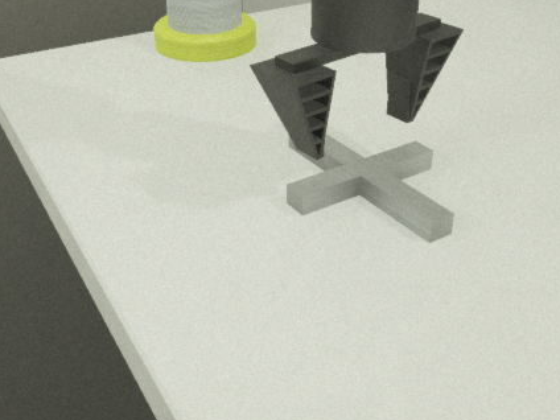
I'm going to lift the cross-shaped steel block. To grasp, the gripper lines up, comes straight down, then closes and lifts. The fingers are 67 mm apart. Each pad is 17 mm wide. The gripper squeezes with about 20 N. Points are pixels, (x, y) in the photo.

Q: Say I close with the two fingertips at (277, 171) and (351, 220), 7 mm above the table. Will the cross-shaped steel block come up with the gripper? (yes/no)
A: yes
